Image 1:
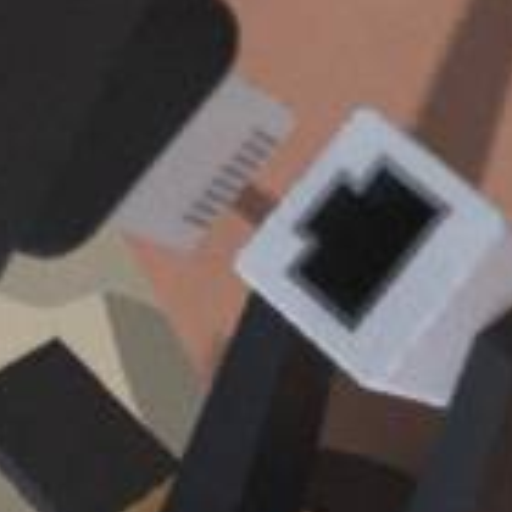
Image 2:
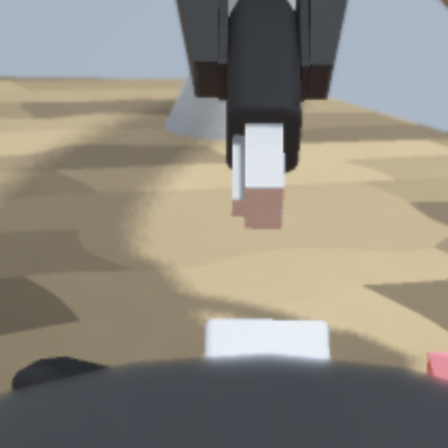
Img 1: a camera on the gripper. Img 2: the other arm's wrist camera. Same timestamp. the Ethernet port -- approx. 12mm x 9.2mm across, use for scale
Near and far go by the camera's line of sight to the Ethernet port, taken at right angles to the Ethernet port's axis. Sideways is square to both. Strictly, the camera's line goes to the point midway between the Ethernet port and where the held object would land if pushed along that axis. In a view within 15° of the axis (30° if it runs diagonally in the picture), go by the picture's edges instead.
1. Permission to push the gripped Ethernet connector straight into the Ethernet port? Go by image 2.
Yes. It's lined up and straight, so slide it straight in.
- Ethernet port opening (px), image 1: (367, 241)
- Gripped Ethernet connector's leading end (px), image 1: (213, 159)
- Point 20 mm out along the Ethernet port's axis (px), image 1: (267, 188)
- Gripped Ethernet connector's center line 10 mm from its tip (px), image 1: (135, 117)
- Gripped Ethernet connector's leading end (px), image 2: (263, 209)
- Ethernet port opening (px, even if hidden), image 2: (265, 351)
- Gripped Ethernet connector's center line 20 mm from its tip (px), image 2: (263, 123)
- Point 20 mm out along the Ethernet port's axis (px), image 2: (264, 248)
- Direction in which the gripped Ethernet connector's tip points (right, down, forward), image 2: [0.03, 0.80, -0.60]
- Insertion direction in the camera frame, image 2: [0.03, 0.80, -0.60]
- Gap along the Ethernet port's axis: 28 mm
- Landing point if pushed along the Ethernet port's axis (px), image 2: (265, 351)
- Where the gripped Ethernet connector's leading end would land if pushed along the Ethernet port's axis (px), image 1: (367, 241)
